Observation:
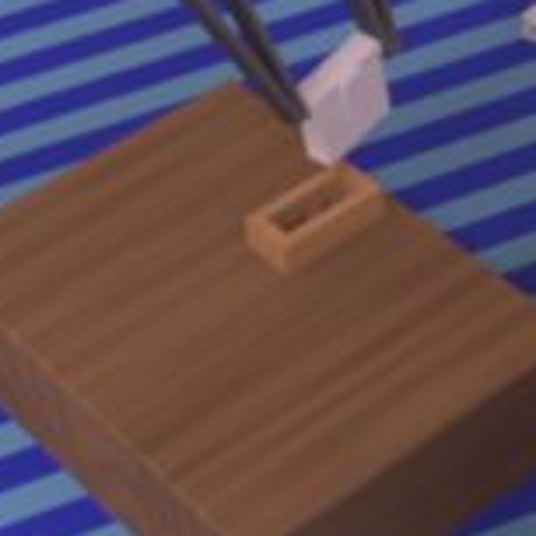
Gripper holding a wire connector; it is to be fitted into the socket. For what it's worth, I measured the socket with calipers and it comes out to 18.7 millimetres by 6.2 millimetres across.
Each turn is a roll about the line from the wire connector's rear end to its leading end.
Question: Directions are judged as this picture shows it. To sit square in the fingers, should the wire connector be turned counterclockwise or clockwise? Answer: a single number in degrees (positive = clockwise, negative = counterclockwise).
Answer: +10
